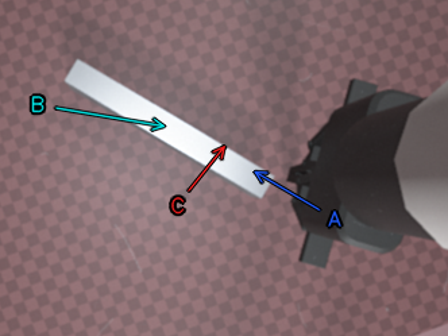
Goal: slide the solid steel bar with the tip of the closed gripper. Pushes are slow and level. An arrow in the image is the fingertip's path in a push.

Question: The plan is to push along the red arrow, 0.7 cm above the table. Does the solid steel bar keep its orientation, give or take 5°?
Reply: No.
